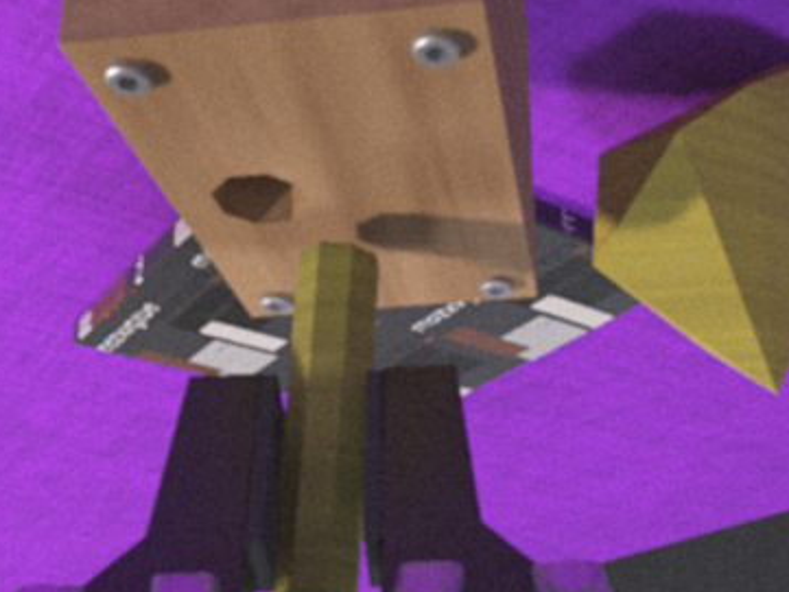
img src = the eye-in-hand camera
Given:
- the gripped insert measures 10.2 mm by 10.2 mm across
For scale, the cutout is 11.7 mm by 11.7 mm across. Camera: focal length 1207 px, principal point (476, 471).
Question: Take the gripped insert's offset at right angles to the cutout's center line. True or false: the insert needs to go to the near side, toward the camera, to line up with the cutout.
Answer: True

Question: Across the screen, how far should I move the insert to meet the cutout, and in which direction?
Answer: 10.4 mm to the left

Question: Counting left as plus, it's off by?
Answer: -10.4 mm

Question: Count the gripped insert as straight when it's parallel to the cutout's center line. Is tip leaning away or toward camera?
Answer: toward

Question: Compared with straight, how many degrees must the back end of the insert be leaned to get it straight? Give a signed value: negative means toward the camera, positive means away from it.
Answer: -2°

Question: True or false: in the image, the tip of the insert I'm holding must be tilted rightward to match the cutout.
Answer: False

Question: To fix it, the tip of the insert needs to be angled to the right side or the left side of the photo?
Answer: It needs to be angled to the left side.

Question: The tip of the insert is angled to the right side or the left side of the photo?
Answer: It is angled to the right side.
